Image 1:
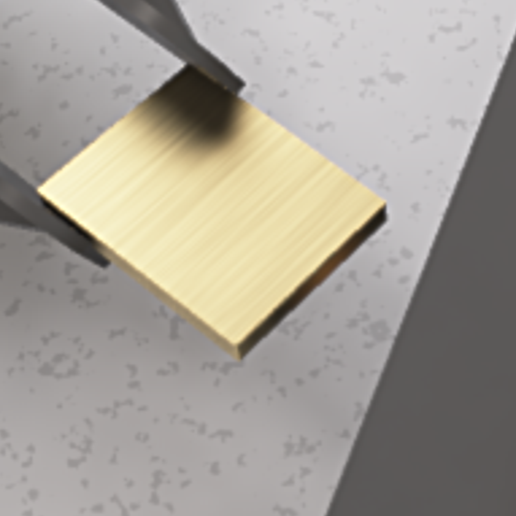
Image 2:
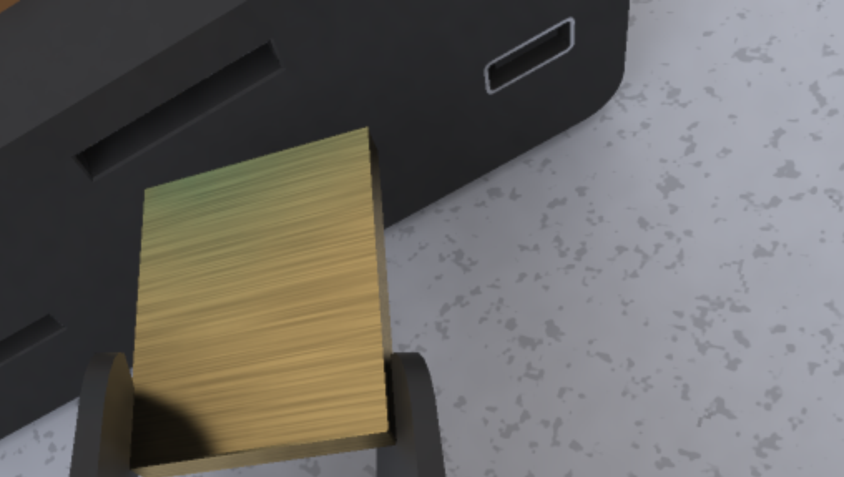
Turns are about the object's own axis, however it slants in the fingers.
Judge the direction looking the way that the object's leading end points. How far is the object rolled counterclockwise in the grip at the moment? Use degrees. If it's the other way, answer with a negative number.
+23

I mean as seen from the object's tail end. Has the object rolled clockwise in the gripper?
no
